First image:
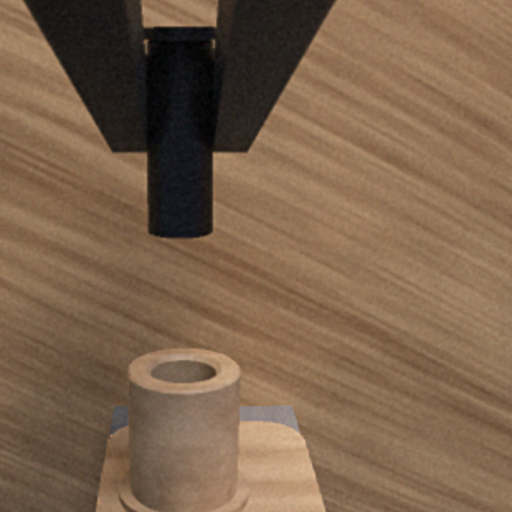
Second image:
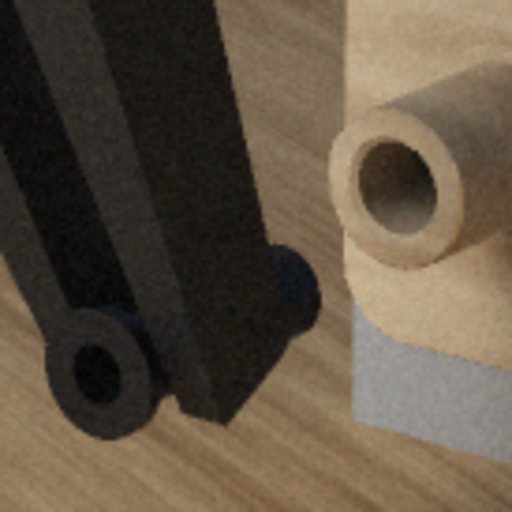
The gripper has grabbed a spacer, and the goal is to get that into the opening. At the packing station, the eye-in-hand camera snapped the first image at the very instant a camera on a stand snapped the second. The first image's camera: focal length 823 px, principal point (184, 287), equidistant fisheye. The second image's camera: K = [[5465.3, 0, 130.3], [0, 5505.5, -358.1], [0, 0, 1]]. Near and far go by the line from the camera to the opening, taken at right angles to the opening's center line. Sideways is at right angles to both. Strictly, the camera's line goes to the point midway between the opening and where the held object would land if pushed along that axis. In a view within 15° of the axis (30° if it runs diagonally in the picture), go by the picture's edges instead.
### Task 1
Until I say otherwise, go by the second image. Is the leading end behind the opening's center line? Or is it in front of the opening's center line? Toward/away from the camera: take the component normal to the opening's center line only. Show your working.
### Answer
The second image: leading end at (282, 290), opening at (393, 190)
The first image: leading end at (180, 231), opening at (183, 367)
Let g be the gap along the axis, d the offset away from the second image's camera, and s the offset downward in the second image
s ≈ 4.9 mm
In the second image it looks 14.8 mm out along the axis: 0.63 g + 0.78 d - 0.01 s = 14.8
In the first image it looks 21.1 mm out along the axis: 0.92 g + 0.2 d + 0.33 s = 21.1
Solving: g = 20.7 mm, d = 2.3 mm
Answer: behind
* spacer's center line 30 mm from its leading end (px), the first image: (179, 35)
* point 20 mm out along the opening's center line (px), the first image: (183, 243)
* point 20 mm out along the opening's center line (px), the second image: (282, 238)
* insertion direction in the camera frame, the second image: [0.62, -0.18, 0.77]
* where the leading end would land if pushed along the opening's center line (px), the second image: (396, 239)
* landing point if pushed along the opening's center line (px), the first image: (180, 355)
